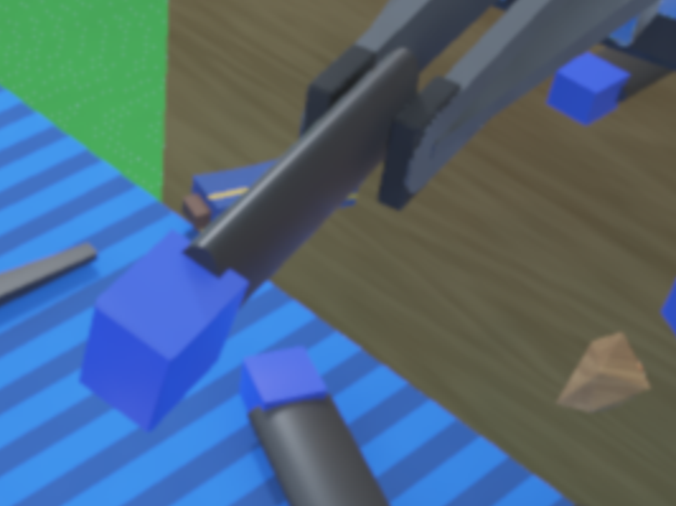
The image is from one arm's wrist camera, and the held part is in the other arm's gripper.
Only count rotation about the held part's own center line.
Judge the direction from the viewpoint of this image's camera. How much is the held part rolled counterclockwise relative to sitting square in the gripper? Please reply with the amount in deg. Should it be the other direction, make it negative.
-13
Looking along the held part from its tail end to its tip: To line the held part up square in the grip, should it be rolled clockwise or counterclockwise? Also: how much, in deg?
clockwise, 13 degrees
